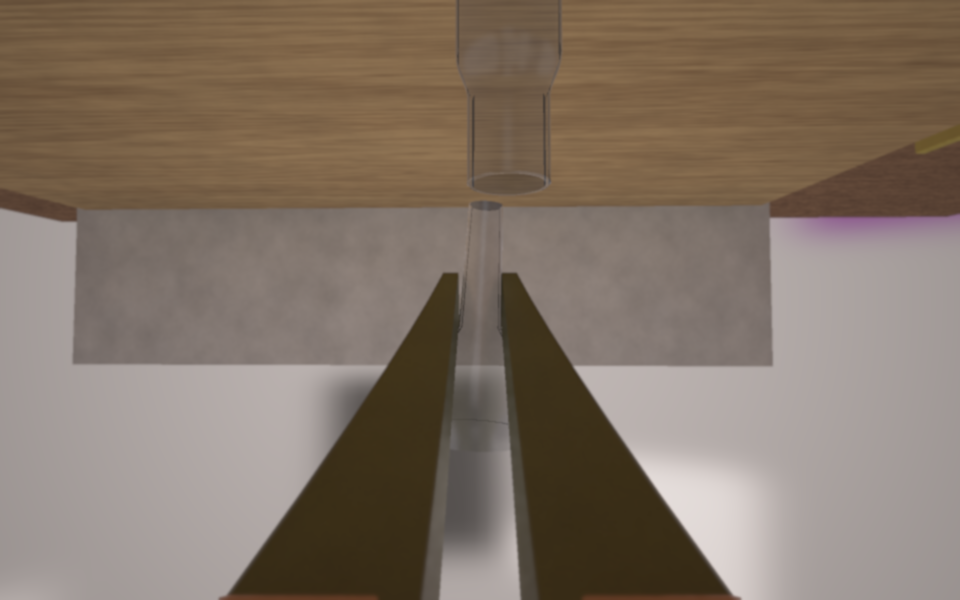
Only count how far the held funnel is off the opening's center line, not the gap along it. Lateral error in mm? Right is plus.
-6.9 mm
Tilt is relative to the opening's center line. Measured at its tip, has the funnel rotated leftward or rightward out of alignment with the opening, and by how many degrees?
Rightward, 3°
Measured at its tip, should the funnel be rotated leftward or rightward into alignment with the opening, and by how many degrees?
Leftward, 3°
